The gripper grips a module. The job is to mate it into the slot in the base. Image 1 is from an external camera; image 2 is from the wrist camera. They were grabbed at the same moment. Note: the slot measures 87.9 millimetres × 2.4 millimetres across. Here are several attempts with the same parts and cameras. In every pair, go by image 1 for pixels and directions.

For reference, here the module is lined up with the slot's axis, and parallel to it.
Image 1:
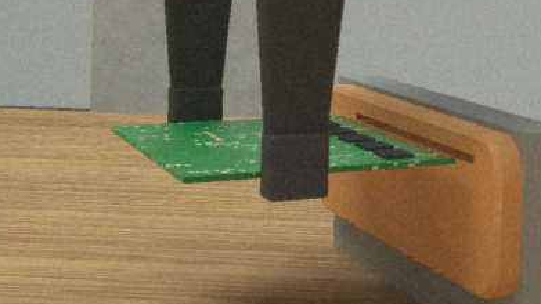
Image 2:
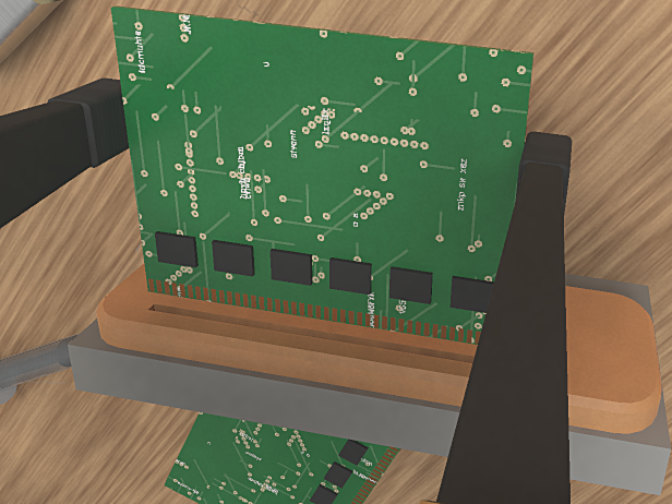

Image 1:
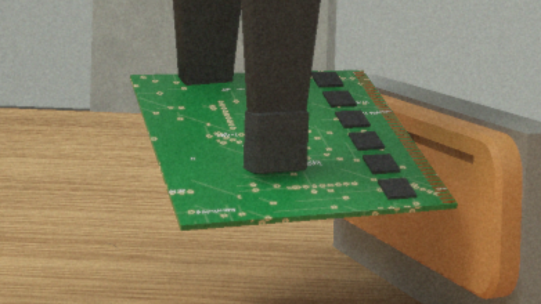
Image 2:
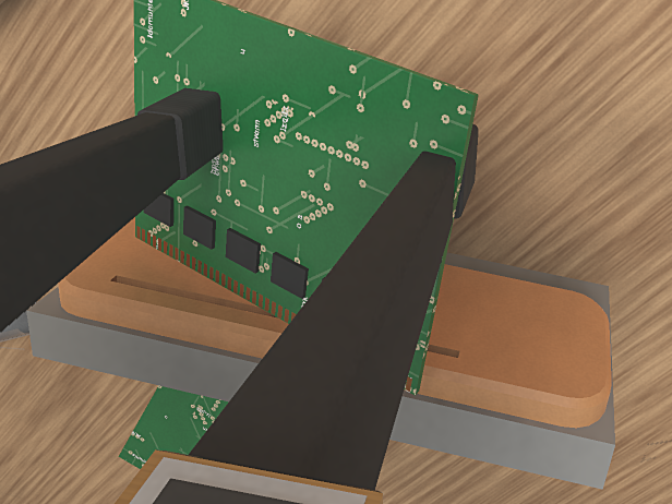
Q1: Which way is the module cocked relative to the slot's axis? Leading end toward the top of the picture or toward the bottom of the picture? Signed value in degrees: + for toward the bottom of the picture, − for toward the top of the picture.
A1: +1
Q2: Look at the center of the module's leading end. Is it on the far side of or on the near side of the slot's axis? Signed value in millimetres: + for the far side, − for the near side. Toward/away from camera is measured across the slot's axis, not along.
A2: -4
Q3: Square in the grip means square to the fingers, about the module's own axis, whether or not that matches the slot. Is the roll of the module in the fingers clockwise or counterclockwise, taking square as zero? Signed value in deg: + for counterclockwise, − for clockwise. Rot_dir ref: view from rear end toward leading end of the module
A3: -18
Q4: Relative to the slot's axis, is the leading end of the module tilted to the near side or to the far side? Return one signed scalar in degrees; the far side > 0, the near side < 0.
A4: -3
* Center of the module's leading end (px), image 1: [406, 132]
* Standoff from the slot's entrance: 3 mm
